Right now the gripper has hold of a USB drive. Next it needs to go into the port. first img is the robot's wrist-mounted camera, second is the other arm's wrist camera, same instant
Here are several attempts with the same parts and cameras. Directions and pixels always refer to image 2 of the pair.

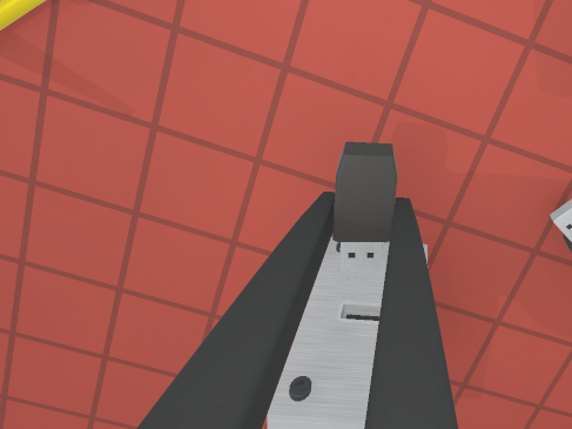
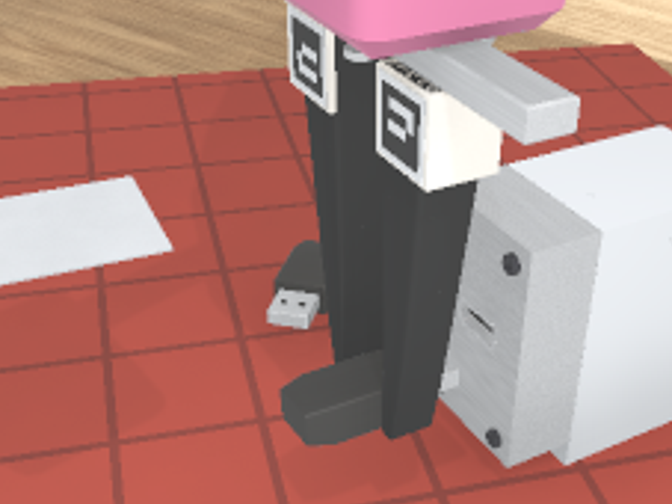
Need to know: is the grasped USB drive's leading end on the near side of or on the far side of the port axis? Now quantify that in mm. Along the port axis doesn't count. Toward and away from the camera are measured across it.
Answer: 2.5 mm to the far side
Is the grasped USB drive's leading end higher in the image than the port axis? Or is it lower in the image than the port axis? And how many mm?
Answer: 6.8 mm lower
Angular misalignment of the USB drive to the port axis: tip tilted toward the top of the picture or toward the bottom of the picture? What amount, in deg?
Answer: 0.3° down
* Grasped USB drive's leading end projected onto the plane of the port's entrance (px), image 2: (481, 353)

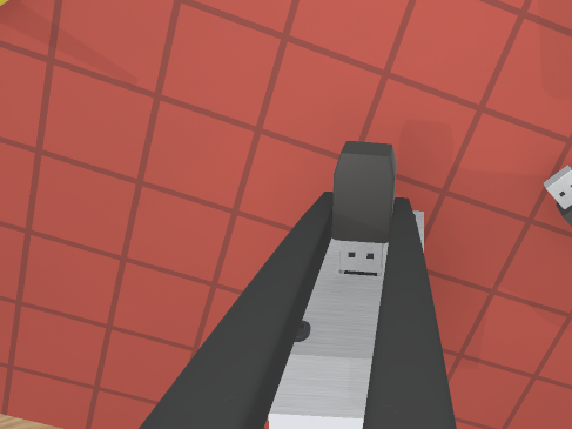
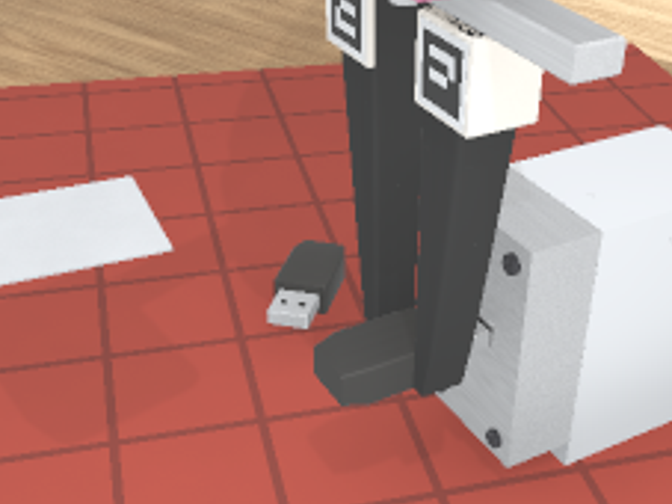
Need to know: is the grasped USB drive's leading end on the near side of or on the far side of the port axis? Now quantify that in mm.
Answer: 0.0 mm
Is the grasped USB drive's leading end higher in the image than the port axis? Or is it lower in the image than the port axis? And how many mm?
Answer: 0.1 mm lower
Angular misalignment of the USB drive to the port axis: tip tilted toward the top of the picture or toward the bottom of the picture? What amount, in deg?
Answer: 0.6° up
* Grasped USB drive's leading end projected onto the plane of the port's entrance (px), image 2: (477, 324)

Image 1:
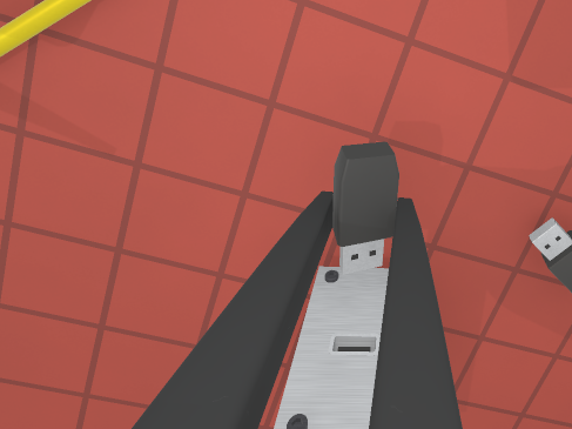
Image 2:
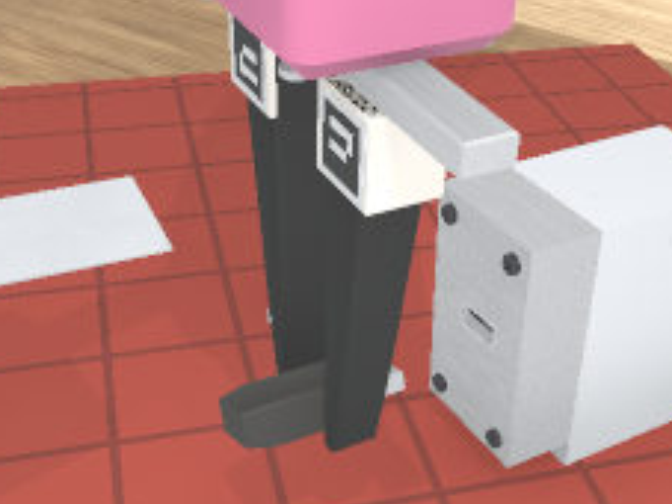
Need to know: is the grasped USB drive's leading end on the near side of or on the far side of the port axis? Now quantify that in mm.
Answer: 4.0 mm to the far side
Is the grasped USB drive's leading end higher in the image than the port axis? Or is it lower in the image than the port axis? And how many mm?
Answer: 4.5 mm lower
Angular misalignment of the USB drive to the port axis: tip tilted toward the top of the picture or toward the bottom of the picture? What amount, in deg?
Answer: 1.3° down
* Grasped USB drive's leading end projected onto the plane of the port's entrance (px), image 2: (475, 345)

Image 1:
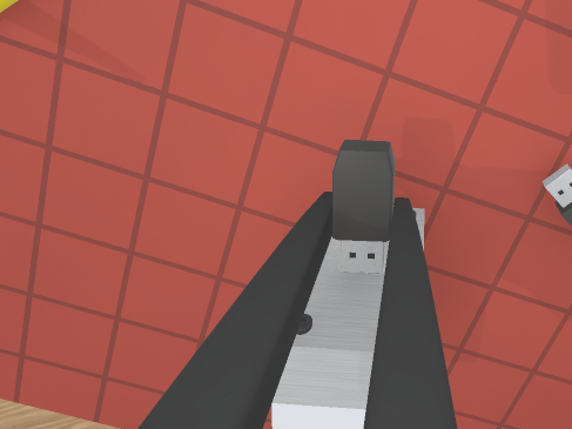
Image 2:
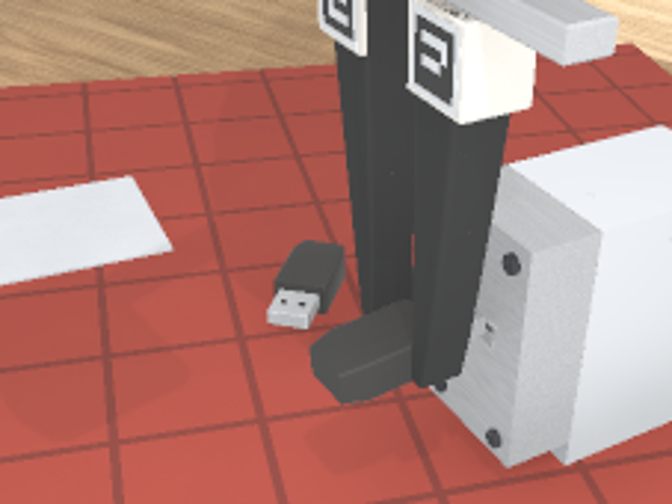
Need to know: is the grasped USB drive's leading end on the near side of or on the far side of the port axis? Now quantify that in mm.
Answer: 1.7 mm to the near side
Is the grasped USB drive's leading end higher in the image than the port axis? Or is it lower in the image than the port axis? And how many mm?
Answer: 2.9 mm higher
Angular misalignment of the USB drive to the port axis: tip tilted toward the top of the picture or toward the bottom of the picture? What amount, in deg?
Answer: 4.6° up
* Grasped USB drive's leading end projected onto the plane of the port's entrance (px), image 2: (476, 310)

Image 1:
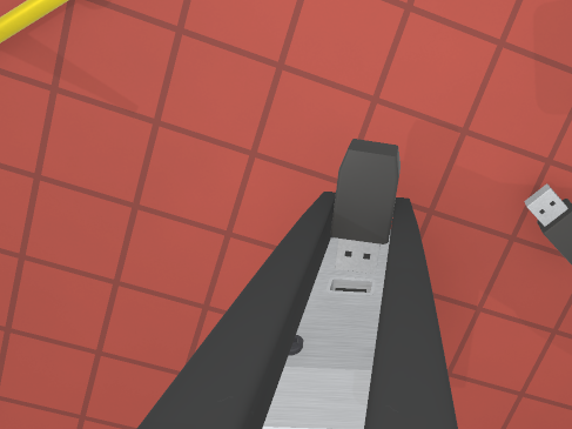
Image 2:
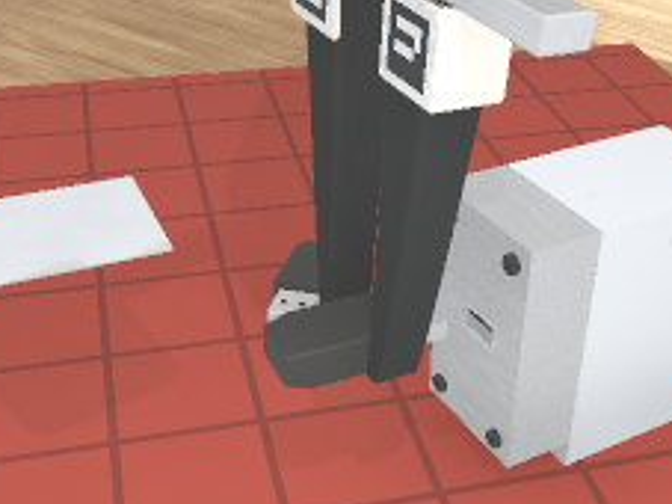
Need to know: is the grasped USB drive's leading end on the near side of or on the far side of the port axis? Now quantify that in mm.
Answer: 1.9 mm to the near side
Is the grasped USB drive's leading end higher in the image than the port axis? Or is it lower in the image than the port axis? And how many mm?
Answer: 4.9 mm higher
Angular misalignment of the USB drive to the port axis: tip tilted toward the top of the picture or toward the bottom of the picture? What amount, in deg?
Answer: 3.1° down
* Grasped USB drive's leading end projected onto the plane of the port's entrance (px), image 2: (474, 302)
